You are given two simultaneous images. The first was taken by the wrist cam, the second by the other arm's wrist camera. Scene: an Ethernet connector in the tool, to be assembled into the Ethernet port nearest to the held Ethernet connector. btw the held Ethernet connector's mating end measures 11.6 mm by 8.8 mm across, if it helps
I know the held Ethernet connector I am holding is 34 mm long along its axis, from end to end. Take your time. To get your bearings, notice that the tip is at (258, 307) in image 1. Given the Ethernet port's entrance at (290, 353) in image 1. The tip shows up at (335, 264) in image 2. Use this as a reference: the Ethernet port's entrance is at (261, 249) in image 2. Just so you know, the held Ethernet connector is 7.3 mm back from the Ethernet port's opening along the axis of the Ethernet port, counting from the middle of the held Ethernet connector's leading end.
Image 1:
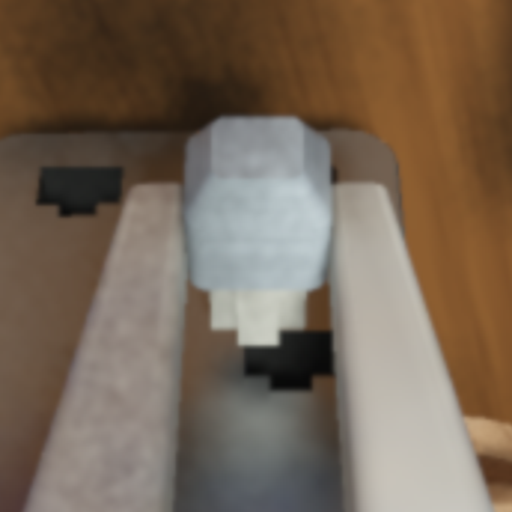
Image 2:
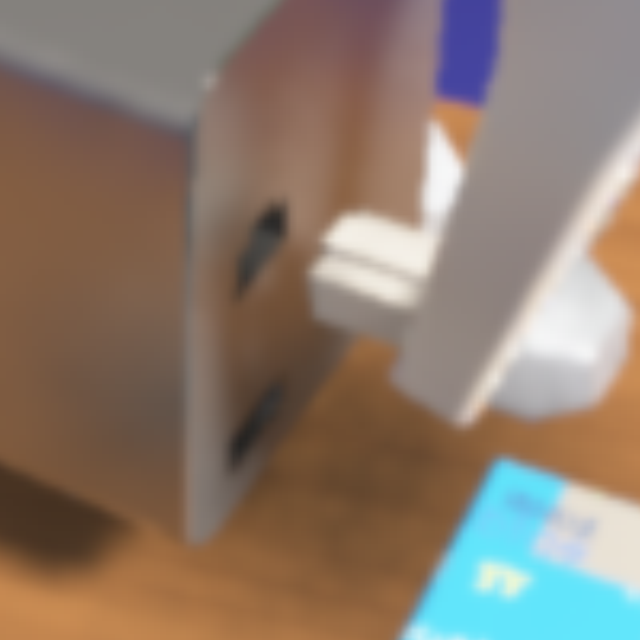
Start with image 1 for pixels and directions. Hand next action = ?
Swing the Ethernet connector's back end 5° away from the viewer, pivoting on its tip. Move the Ethernet connector 4.1 mm to the right and 2.2 mm toward the viewer. Then guide it straight in.
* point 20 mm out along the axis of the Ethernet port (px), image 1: (290, 260)
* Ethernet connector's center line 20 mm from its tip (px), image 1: (257, 220)
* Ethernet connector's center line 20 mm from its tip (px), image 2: (493, 317)
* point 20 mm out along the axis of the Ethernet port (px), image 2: (420, 312)
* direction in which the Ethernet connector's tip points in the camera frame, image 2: [-0.87, -0.32, 0.38]
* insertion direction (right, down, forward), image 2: [-0.88, -0.37, 0.30]
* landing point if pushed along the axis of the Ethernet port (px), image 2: (278, 241)
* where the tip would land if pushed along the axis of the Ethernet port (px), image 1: (259, 339)
